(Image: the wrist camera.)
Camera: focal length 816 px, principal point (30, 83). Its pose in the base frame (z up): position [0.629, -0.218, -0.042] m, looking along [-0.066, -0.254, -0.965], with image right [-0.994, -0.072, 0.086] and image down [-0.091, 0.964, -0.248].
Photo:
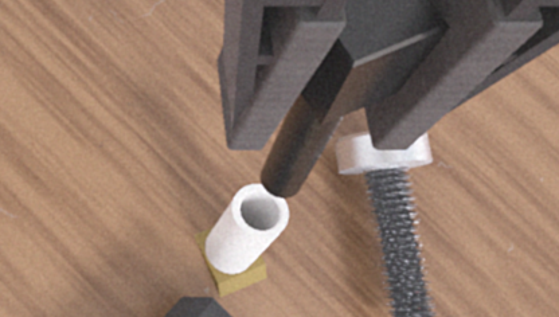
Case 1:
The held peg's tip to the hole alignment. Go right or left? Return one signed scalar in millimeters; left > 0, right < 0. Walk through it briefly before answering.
Tip at (280, 180), hole at (260, 210)
Gap along the axis ≈ 17.3 mm
Pushed straight in, it lands at (259, 206)
Its miss has a component of 0.0 px left
Scale that way ≈ 4.37 px/mm
Offset = 0.0 / 4.37 = 0.0 mm
Answer: 0.0
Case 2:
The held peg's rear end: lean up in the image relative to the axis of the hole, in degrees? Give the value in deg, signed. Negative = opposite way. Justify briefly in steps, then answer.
Tip at (280, 180)
50 mm back along its center line: (338, 67)
If it were straight, that would be at (367, 69)
The difference has a component of 1.9 px up in the image
At about 5.79 px/mm, that's 1.9 / 5.79 = 0.3 mm
Its rear end leans asin(0.3 / 50) = 0° that way
Answer: 0
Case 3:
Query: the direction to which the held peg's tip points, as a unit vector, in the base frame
[-0.19, 0.21, -0.96]
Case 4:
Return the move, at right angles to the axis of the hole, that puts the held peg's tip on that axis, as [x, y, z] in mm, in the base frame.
[-0.1, 1.0, 0.2]
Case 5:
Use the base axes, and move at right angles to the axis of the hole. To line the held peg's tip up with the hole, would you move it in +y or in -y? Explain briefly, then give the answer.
Move right ≈ 0.0 mm, along [-0.99, -0.07, 0.09]
Move down in the image ≈ 1.0 mm, along [-0.05, 0.98, 0.22]
y: 0.0 × -0.07 + 1.0 × 0.98 = 1.0 mm
Answer: +y
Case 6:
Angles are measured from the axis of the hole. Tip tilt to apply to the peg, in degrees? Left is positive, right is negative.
+5°
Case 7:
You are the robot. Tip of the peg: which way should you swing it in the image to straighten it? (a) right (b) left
b
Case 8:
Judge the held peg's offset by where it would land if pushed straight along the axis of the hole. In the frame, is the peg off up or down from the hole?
up
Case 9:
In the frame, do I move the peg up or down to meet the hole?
down
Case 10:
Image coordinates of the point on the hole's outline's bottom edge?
(262, 230)
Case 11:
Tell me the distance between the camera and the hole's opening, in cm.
19.6 cm
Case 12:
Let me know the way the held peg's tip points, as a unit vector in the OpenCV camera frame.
[0.09, 0.46, 0.89]
